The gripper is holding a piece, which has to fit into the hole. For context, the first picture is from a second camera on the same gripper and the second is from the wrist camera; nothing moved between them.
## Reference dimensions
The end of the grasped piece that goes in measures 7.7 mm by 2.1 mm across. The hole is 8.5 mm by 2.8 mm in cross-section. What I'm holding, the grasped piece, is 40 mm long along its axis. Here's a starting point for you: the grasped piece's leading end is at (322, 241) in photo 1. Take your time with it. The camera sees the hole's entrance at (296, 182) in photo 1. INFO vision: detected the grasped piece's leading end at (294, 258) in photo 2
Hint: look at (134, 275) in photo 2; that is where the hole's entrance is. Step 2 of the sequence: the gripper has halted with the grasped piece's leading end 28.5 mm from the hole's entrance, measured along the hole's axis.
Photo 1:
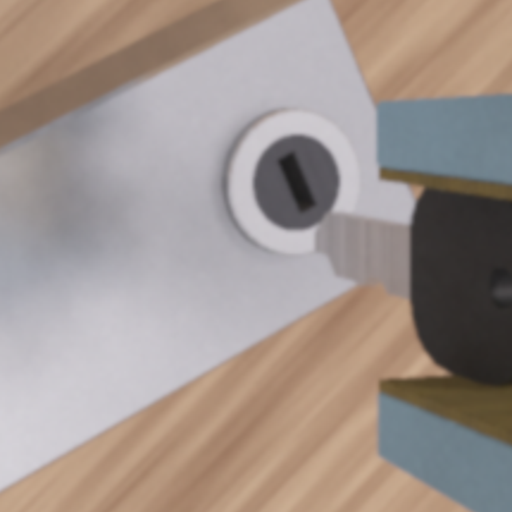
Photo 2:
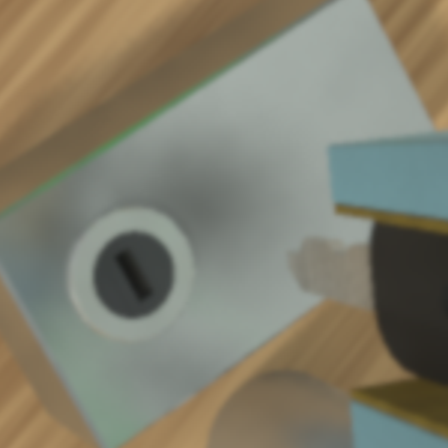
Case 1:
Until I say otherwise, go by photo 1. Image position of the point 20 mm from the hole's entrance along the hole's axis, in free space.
(372, 195)
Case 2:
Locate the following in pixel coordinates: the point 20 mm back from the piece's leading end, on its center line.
(417, 264)
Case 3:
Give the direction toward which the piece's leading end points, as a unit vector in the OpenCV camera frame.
[-0.27, 0.01, 0.96]
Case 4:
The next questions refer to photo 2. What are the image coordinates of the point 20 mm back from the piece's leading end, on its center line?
(378, 278)
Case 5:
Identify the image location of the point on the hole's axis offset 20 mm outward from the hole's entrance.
(189, 294)
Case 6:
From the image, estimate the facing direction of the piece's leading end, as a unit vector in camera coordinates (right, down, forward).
[-0.26, 0.00, 0.97]
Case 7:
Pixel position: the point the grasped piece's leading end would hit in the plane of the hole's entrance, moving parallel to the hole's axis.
(202, 236)
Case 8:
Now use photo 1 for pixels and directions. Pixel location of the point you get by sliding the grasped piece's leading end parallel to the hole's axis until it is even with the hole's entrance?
(218, 216)
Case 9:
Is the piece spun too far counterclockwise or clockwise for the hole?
Clockwise
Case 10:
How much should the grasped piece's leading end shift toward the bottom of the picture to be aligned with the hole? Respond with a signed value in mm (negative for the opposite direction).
-6.8
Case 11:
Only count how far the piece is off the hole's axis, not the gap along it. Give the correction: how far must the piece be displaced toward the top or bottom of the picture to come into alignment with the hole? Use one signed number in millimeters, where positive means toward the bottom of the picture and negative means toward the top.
-6.8 mm
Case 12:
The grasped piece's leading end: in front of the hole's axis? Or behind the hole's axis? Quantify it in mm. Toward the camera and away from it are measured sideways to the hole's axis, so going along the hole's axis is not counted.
10.8 mm in front
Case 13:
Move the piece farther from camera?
Yes
